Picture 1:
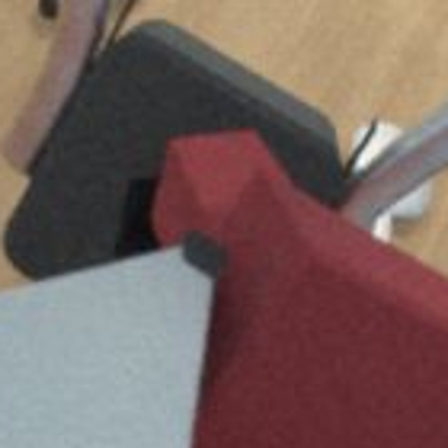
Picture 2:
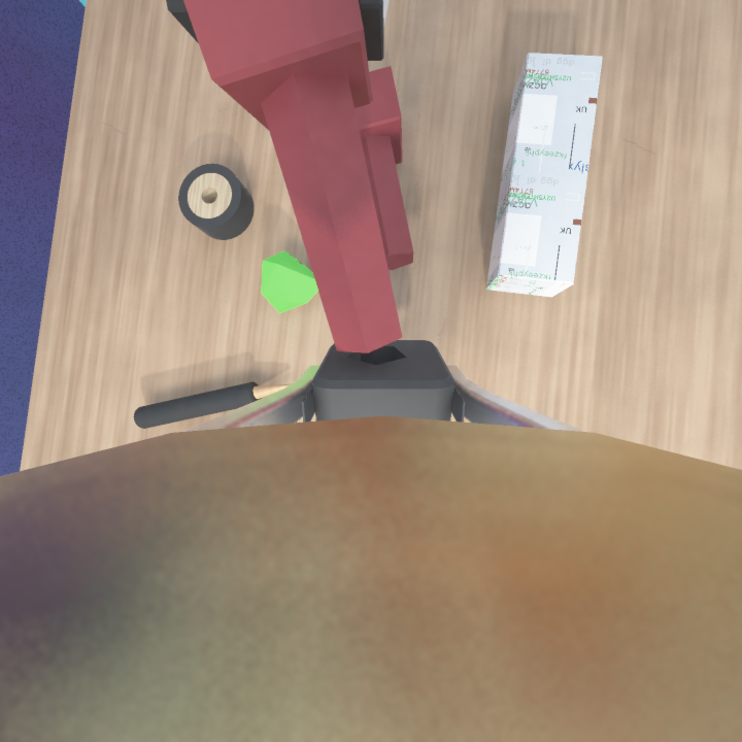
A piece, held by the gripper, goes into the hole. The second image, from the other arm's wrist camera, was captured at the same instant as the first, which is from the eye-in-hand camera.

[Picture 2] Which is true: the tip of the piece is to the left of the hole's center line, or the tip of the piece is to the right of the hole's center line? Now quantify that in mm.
left, 2 mm
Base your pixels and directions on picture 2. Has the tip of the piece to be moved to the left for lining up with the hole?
no
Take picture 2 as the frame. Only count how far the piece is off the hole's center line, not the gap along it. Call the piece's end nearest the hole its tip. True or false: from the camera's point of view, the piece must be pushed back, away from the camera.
True
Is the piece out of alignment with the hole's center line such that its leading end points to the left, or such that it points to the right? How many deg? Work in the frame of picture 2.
right, 13 deg
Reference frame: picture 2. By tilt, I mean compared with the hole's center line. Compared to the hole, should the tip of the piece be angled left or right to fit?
Left.
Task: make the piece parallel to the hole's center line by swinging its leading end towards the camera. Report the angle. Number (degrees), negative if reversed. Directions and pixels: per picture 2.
1
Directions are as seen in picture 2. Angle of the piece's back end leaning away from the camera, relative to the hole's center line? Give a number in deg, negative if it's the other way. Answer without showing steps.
-1
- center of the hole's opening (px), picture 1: (175, 230)
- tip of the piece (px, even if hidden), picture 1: (216, 189)
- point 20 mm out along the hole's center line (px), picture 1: (165, 258)
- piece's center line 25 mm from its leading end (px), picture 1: (242, 238)
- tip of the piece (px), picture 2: (370, 341)
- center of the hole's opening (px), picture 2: (376, 354)
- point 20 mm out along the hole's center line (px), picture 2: (376, 299)
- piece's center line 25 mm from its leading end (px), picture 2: (349, 262)
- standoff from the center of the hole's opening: 8 mm
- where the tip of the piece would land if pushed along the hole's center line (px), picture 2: (370, 364)
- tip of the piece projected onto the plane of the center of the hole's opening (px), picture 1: (218, 180)
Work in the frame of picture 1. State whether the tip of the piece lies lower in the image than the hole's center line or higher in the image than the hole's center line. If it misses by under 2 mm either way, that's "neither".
higher
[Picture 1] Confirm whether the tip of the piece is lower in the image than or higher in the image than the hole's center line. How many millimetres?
higher, 8 mm
